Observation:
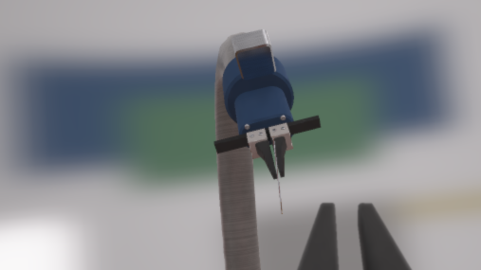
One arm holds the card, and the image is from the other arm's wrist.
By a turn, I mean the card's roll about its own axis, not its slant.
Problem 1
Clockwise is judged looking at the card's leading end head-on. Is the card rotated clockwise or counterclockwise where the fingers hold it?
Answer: clockwise
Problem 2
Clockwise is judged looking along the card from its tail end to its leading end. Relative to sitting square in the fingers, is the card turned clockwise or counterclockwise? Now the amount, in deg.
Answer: counterclockwise, 7.8°
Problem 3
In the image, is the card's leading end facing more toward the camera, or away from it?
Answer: toward
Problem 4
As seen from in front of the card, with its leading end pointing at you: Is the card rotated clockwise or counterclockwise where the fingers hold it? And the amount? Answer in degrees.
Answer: clockwise, 7.8°
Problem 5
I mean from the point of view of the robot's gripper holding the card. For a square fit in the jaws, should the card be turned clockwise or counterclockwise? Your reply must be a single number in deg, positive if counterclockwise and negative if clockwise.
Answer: -7.8
